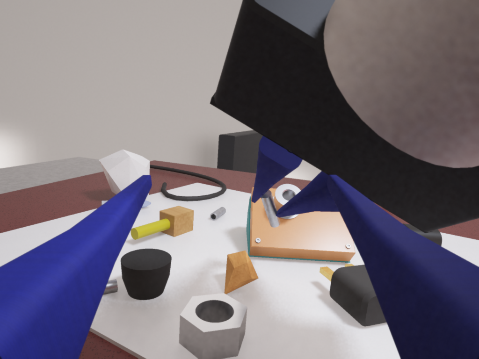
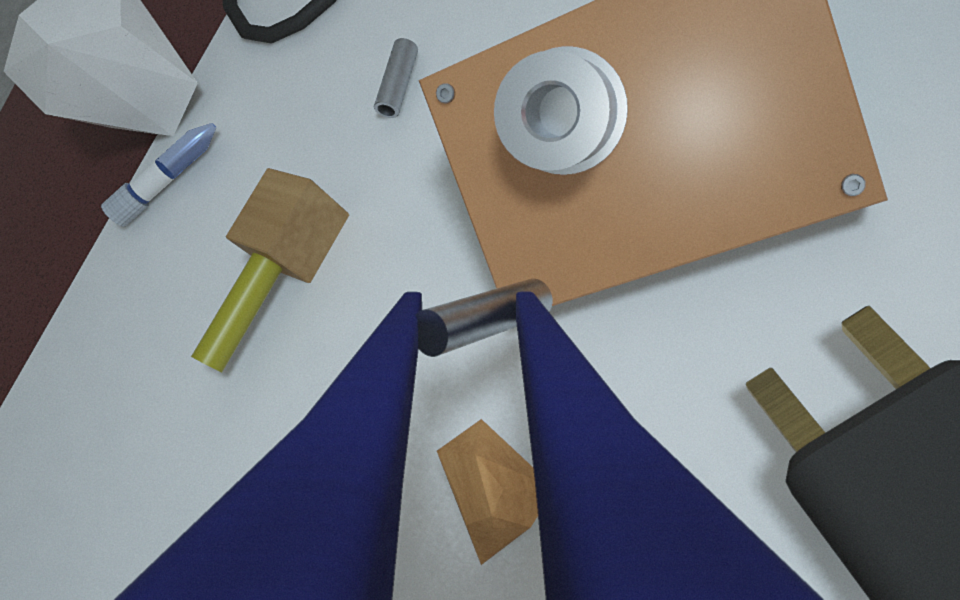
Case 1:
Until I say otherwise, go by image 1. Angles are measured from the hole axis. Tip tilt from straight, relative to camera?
2.9° toward the camera.
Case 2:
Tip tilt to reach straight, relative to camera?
2.9° away from the camera.
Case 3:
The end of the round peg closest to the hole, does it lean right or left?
It leans right.
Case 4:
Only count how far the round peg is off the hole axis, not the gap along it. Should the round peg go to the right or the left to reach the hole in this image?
The right
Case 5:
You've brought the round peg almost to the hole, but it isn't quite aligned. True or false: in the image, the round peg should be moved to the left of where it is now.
False
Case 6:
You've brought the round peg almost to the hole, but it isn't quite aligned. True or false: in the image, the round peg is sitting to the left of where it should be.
True
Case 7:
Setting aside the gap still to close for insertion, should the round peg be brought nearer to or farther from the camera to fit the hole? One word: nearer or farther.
farther
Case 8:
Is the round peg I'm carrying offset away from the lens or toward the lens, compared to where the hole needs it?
It's offset toward the lens.
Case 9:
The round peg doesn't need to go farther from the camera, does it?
Yes, it does.
